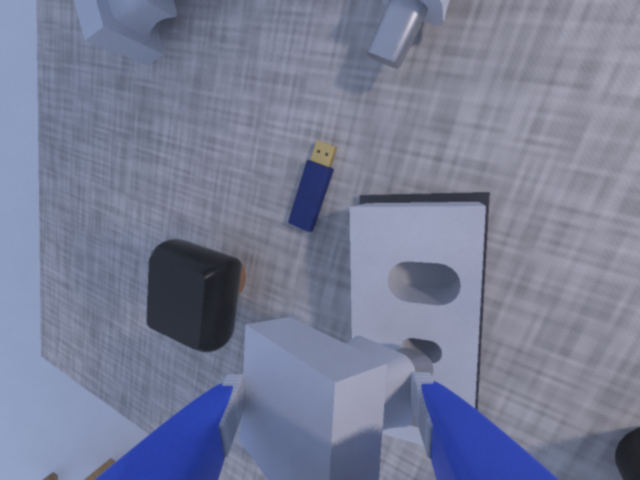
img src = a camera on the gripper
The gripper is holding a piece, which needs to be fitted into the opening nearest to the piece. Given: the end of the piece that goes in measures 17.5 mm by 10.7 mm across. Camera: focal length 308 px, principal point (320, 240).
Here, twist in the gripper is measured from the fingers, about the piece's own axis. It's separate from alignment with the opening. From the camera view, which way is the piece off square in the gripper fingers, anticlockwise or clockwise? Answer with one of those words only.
clockwise
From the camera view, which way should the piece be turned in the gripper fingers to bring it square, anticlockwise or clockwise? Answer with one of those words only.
anticlockwise
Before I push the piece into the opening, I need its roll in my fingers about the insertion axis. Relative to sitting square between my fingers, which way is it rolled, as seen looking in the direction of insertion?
Clockwise
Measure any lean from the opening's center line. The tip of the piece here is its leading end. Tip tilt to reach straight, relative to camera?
5° toward the camera.
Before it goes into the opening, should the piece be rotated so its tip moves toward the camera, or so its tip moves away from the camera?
It should be rotated so its tip moves toward the camera.
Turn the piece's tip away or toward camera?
toward
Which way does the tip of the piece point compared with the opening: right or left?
Right
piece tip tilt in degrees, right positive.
29
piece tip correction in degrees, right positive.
-29
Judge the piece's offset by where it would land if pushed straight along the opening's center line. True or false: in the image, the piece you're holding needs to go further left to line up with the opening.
False
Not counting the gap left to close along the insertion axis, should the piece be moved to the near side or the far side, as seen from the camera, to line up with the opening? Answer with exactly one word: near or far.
near
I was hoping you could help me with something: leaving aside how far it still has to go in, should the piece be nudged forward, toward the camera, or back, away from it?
forward
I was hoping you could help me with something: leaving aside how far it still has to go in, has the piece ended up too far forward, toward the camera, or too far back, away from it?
back
